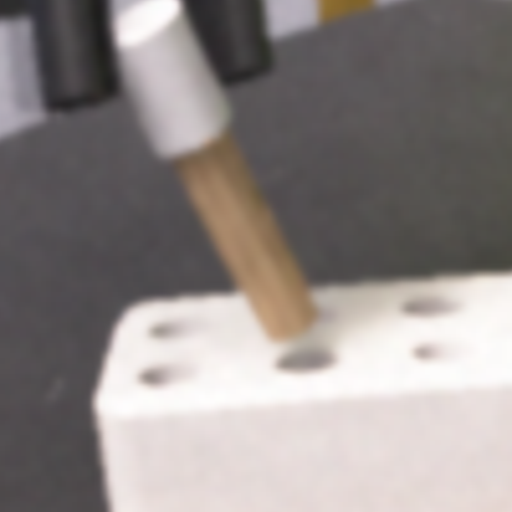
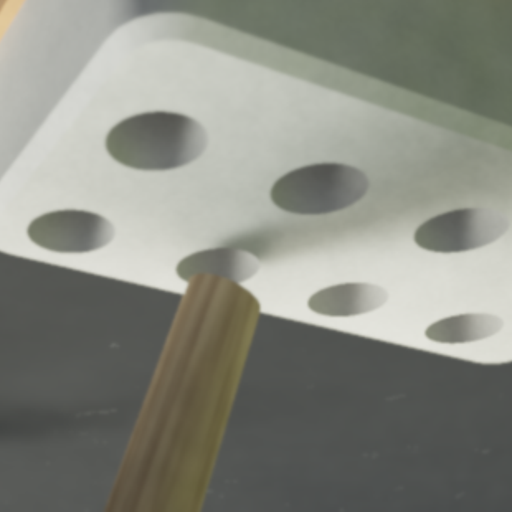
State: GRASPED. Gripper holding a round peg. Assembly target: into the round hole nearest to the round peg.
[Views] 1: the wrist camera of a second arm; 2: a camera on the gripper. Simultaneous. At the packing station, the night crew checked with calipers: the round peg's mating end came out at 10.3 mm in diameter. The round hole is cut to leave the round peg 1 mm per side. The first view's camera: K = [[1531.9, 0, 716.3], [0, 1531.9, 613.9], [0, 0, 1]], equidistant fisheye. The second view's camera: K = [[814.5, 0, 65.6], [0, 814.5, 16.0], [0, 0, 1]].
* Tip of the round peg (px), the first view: (292, 323)
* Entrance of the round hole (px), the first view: (306, 362)
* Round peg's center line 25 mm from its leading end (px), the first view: (231, 207)
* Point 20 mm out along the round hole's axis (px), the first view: (299, 251)
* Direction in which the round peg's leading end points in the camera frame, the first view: [0.24, 0.65, 0.72]
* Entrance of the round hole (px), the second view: (217, 268)
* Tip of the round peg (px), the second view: (224, 294)
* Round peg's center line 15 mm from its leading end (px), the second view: (189, 399)
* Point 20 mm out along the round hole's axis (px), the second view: (235, 411)
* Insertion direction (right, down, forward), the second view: [0.01, -0.72, 0.69]
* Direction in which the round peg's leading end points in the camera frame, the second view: [0.41, -0.69, 0.60]
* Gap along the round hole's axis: 0.0060 m
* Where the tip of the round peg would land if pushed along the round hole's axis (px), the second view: (219, 254)
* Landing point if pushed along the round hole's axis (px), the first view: (294, 356)
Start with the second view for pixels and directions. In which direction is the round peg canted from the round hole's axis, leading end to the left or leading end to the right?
Right
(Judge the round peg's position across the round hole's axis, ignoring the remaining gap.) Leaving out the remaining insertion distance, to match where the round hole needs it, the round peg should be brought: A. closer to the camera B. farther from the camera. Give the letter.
B
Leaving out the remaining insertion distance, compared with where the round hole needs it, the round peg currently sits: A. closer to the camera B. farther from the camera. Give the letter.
A
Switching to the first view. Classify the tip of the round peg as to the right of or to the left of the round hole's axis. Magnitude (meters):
0.0020 m left
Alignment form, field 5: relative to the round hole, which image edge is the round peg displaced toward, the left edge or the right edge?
Left edge
